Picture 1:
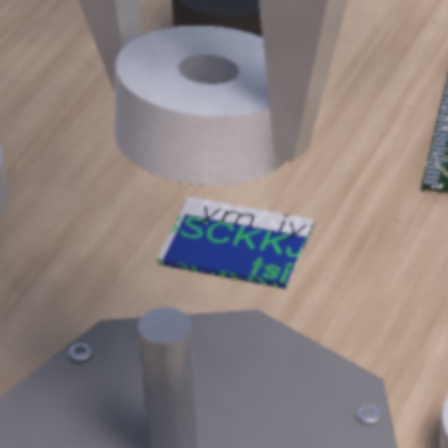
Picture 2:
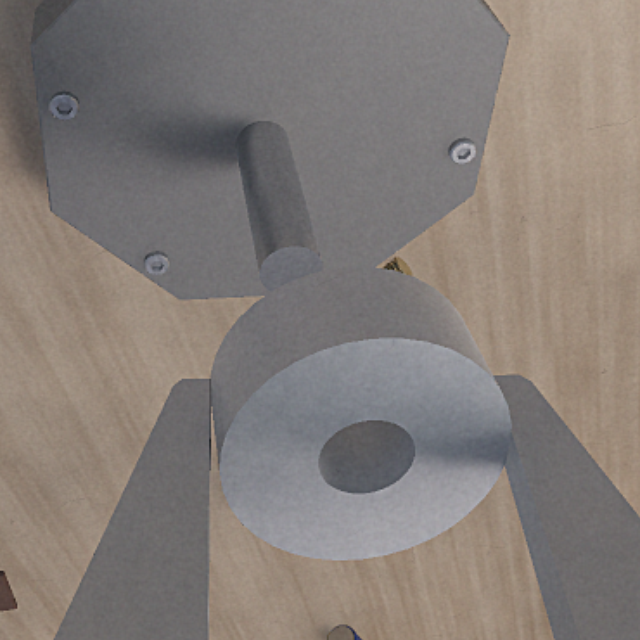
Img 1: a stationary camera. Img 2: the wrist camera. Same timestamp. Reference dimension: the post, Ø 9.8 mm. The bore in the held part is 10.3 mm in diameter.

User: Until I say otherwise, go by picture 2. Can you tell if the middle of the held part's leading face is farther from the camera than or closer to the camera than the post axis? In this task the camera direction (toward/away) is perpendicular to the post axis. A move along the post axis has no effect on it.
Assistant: closer
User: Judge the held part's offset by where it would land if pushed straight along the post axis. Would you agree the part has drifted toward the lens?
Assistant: Yes
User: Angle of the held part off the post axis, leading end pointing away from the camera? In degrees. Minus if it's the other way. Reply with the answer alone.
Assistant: 8
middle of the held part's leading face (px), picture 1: (204, 138)
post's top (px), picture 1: (164, 325)
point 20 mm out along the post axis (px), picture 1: (158, 241)
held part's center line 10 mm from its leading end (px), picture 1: (207, 86)
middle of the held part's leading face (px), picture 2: (341, 377)
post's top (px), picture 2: (291, 271)
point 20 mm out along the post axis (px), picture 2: (312, 365)
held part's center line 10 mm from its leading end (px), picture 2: (360, 436)
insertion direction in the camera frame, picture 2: [-0.11, -0.62, 0.78]
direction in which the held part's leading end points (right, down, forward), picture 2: [-0.11, -0.51, 0.85]
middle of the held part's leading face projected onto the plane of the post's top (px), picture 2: (296, 203)
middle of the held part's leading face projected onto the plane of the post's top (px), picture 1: (210, 288)
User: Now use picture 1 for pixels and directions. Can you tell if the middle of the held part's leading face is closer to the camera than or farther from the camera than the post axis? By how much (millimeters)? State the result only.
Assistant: farther, 9.4 mm
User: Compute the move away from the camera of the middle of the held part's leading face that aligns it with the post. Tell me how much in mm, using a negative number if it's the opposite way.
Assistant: -9.4
